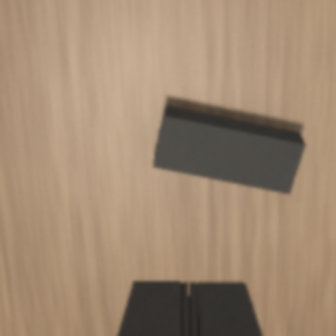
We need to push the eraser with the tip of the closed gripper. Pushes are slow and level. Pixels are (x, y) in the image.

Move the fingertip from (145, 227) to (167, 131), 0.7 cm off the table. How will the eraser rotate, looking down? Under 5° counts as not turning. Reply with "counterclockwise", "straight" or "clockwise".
clockwise

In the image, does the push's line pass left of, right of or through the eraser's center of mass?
Left of it

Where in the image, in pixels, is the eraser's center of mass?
(227, 149)

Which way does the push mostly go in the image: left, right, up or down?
up
